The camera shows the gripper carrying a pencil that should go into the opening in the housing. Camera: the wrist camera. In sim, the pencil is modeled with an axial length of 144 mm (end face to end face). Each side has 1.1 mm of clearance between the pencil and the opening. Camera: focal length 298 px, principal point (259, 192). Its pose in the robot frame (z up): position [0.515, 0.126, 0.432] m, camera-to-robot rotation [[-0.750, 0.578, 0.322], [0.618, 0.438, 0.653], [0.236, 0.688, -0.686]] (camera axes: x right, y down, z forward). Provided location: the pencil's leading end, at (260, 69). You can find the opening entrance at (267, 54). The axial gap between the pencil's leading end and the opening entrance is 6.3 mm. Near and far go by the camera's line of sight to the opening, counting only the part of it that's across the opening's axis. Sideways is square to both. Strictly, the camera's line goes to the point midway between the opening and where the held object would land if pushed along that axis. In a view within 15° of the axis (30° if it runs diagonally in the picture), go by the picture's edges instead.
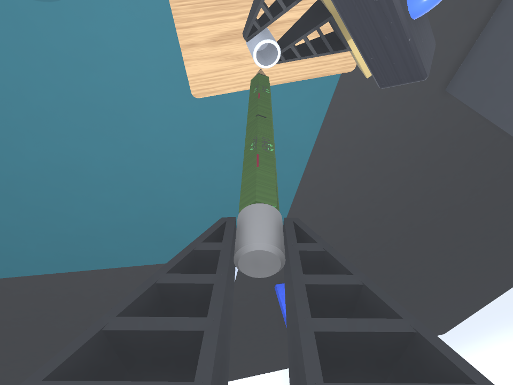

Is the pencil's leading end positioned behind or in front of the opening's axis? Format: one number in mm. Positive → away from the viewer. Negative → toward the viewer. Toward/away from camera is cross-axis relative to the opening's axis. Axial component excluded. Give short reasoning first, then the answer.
Leading end at (260, 69), opening at (267, 54)
Gap along the axis ≈ 6.3 mm
Pushed straight in, it lands at (258, 65)
Its miss has a component of 4.5 px away from the viewer
Scale that way ≈ 1.61 px/mm
Offset = 4.5 / 1.61 = 2.8 mm
So: 2.8
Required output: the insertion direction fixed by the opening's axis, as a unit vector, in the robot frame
[-0.04, 0.00, -1.00]
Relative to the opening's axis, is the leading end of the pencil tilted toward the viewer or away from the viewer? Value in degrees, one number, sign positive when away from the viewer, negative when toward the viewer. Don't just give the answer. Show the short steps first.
Leading end at (260, 69)
50 mm back along its center line: (260, 100)
If it were straight, that would be at (282, 115)
The difference has a component of 21.9 px toward the viewer
At about 1.82 px/mm, that's 21.9 / 1.82 = 12.0 mm
Its rear end leans asin(12.0 / 50) = 14° that way, so its leading end points away from the viewer
So: 14
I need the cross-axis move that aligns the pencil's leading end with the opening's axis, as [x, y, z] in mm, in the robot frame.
[-7.7, -1.2, 0.3]
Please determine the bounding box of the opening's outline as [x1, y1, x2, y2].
[256, 43, 277, 65]
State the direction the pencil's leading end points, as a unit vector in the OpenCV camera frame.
[0.01, -0.61, 0.79]
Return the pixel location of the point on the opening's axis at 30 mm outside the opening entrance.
(279, 77)
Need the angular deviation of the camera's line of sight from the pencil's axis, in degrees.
15°
